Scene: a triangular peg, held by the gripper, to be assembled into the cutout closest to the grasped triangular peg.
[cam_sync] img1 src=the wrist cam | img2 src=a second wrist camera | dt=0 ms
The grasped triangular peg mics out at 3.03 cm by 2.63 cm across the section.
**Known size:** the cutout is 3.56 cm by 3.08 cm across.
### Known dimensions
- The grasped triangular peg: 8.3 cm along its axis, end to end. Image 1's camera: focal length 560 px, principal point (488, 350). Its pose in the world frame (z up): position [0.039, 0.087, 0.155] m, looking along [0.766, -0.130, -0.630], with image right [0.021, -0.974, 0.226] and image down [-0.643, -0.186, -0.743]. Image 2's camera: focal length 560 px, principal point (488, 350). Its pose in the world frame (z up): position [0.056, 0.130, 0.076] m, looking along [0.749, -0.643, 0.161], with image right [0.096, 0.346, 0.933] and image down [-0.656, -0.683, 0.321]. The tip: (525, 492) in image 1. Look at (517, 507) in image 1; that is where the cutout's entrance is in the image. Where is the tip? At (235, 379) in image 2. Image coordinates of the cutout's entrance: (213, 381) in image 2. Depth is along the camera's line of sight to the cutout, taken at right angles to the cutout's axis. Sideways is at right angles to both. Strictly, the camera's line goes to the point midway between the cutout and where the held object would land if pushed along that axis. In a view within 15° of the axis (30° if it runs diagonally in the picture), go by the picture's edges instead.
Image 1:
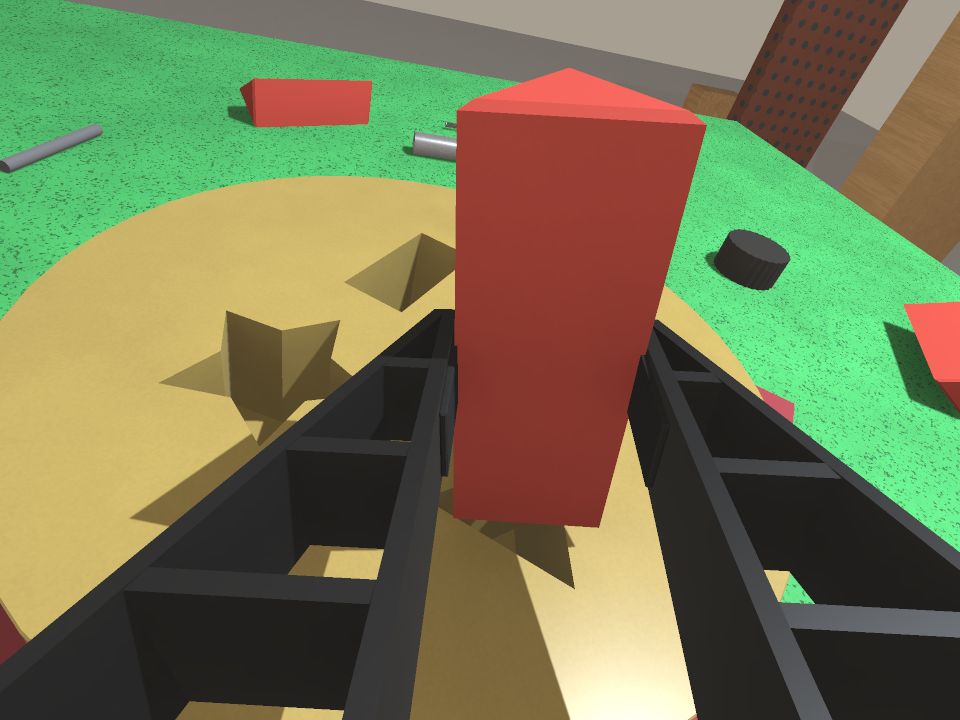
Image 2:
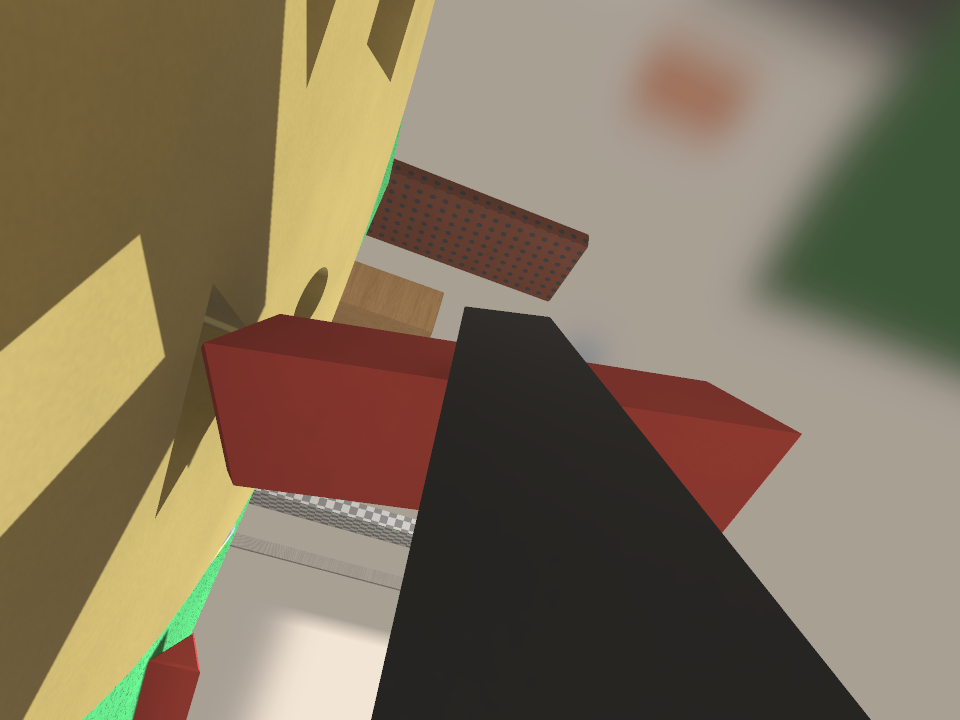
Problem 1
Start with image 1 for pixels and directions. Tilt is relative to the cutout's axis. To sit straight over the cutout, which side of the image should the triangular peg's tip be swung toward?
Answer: Left

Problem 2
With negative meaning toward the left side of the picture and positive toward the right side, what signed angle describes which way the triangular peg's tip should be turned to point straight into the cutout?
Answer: -11°

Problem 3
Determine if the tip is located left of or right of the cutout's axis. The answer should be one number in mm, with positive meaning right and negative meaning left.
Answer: 0.2

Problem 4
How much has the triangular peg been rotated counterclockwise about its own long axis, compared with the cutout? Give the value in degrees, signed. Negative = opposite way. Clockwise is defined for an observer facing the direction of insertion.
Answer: 24

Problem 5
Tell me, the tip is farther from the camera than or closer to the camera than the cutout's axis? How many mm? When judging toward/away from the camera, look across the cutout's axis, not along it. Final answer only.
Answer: Farther, 2.8 mm

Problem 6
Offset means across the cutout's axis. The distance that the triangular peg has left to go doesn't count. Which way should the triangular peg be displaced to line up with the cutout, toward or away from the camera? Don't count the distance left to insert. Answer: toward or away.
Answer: toward

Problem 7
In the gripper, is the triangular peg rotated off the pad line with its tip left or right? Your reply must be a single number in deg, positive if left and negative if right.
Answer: 1
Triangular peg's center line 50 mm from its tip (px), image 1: (550, 300)
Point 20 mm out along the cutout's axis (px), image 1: (543, 450)
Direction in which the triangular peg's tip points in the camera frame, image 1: [-0.04, 0.80, 0.60]
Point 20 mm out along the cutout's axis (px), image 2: (343, 421)
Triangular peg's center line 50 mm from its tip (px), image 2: (549, 426)
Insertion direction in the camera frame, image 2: [-0.93, -0.32, -0.16]
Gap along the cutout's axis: 2.2 mm
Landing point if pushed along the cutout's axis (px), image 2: (220, 375)
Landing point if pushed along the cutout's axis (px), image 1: (522, 498)

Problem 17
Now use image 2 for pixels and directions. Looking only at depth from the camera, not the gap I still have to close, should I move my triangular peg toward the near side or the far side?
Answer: Toward the near side.
